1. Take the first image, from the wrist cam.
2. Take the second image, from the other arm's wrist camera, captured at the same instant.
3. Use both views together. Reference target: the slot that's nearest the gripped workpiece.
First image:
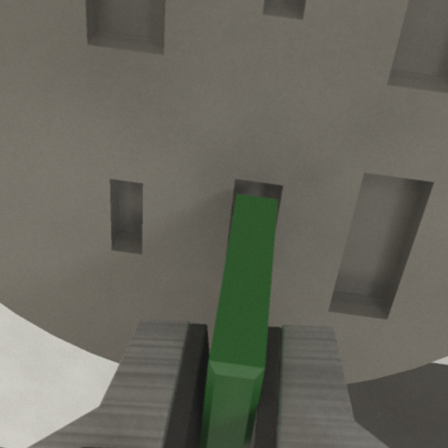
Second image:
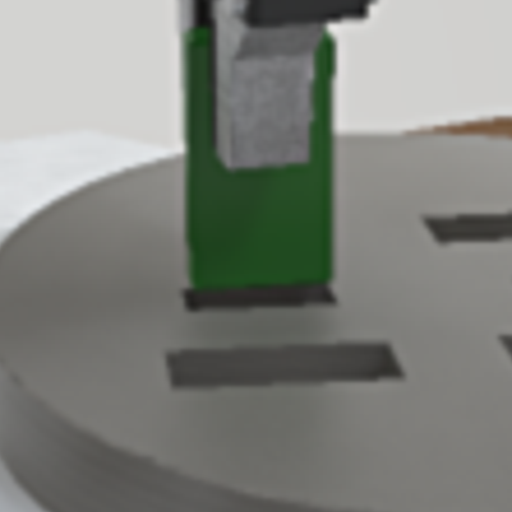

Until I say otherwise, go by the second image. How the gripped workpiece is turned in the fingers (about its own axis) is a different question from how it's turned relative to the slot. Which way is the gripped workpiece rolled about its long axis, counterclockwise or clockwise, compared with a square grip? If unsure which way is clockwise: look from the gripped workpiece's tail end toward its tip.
Clockwise
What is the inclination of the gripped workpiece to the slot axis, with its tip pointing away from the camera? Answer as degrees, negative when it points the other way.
0
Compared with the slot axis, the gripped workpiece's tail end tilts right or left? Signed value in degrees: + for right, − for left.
0
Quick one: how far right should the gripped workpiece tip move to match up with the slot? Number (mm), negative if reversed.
-0.1
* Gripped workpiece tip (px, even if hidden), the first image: (250, 242)
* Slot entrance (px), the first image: (251, 235)
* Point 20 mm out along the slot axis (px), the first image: (241, 317)
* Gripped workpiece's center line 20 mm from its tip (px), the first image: (239, 328)
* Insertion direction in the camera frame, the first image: [0.09, -0.61, 0.79]
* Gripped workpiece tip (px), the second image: (259, 281)
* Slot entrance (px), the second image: (258, 296)
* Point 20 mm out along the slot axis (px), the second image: (258, 162)
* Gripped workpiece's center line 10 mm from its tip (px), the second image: (258, 215)
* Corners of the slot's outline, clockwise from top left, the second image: (180, 288), (328, 281), (338, 304), (186, 311)
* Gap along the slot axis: 2.3 mm
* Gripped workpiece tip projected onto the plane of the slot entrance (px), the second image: (259, 296)
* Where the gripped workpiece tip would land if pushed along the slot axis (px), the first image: (251, 234)
